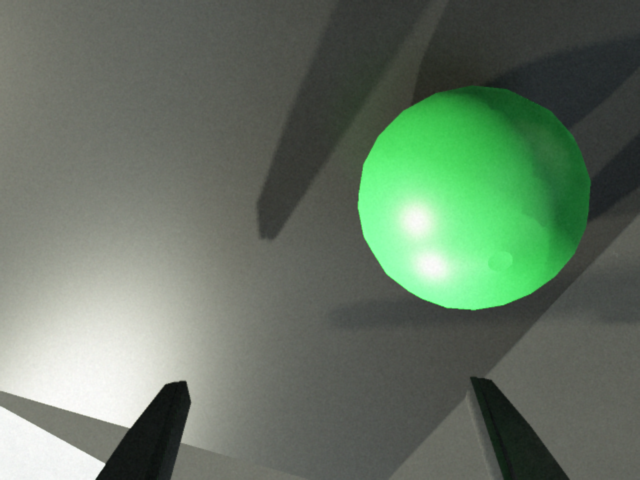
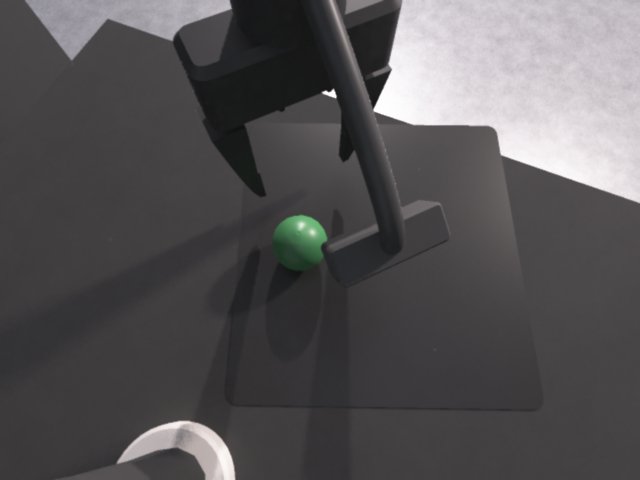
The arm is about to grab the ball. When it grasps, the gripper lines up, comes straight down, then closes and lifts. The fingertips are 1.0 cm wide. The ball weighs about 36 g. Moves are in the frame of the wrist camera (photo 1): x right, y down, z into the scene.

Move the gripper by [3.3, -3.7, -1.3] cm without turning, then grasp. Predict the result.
It slips out as the fingers close.

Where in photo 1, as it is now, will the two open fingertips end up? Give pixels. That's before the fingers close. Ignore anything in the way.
[300, 264] and [606, 259]

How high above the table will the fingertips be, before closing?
1.7 cm
